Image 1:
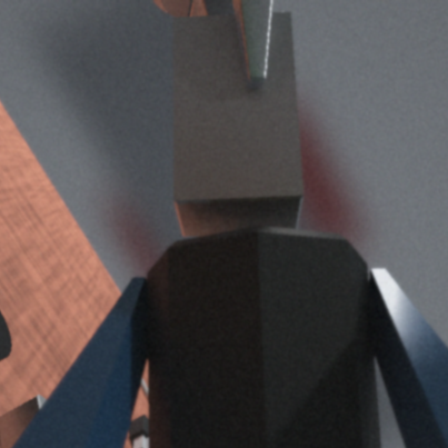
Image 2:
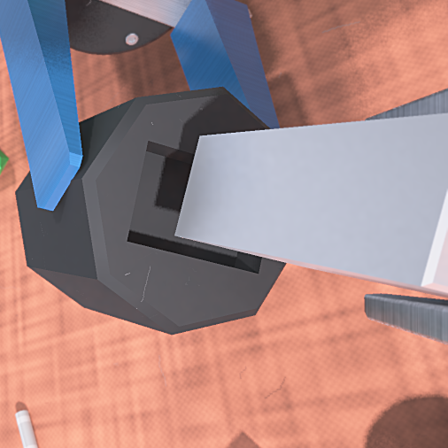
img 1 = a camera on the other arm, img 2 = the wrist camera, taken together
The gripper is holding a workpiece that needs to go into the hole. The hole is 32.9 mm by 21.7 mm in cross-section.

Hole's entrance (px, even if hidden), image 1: [254, 260]
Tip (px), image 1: [239, 219]
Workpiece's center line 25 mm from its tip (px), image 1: [236, 132]
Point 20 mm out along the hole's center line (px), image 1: [251, 186]
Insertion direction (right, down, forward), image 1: [0.03, 0.99, -0.16]
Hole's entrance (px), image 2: [204, 209]
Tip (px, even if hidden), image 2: [252, 203]
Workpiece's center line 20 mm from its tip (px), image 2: [327, 210]
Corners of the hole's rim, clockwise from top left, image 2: [148, 140], [277, 178], [258, 273], [126, 241]
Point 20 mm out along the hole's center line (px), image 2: [268, 205]
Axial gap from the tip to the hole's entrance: 10.7 mm
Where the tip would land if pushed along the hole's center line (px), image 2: [219, 205]
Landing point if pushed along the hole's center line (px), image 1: [240, 259]

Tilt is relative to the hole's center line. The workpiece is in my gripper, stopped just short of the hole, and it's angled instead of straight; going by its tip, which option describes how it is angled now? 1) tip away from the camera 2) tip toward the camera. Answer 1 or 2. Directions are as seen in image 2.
1

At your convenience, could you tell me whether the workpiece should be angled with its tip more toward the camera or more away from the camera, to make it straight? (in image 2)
Toward

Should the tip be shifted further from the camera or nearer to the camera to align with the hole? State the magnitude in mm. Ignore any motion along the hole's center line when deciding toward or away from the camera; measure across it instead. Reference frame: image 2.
3.7 mm nearer

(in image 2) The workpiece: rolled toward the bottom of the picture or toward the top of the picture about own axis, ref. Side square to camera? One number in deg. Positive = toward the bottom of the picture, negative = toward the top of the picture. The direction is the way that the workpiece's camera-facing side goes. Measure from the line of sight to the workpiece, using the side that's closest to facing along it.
-8.6

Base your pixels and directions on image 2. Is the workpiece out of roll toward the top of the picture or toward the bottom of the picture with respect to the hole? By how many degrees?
0.6 deg down

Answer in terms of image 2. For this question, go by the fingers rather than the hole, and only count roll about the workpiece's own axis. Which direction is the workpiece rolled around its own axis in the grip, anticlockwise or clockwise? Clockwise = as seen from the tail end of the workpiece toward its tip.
Clockwise

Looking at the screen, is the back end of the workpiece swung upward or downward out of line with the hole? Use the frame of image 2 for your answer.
downward

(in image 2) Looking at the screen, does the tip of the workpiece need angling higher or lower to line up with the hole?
Lower
